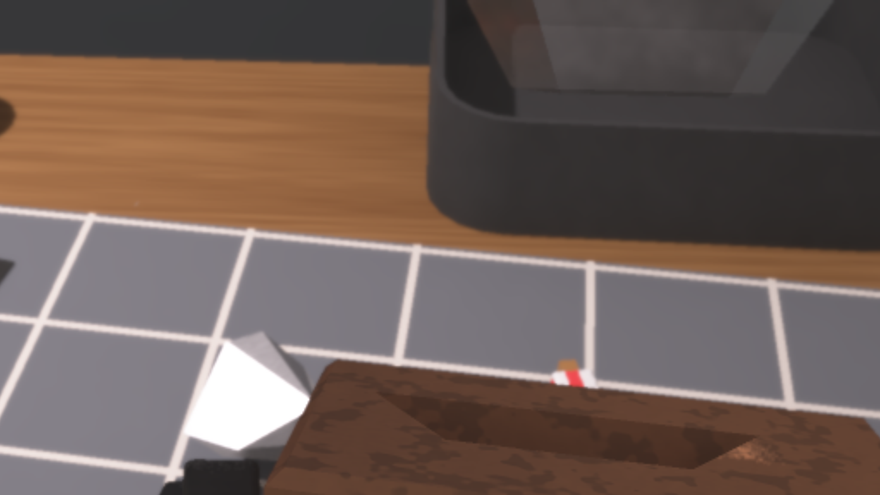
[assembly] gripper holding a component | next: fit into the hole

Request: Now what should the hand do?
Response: Swing the component's tail end 3 degrees right, pivoting on its leading end. Move the component 2 mm left and 2 mm towards the camera. Then guide it straight in.
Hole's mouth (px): [564, 432]
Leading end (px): [639, 92]
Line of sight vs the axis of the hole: 72 degrees
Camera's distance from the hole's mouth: 9.6 cm
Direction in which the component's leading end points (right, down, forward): [-0.01, 0.95, 0.32]
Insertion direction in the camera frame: [-0.06, 0.94, 0.33]
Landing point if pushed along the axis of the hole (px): [587, 426]
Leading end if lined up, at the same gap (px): [616, 93]
